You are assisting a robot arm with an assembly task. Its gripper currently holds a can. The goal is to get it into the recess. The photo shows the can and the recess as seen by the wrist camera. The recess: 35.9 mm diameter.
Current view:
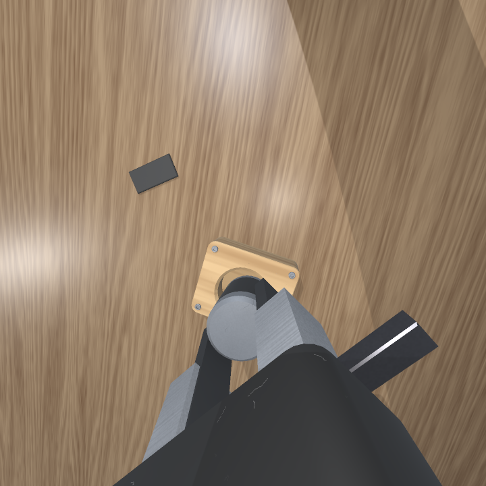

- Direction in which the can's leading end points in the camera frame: [0.11, -0.09, 0.99]
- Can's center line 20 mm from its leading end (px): [245, 309]
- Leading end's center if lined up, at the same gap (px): [240, 298]
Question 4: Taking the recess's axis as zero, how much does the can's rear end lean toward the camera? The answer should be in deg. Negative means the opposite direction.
5
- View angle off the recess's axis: 24°
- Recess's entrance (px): [241, 294]
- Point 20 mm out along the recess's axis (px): [236, 306]
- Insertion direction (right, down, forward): [0.14, -0.18, 0.97]
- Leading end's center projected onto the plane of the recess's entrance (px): [249, 295]
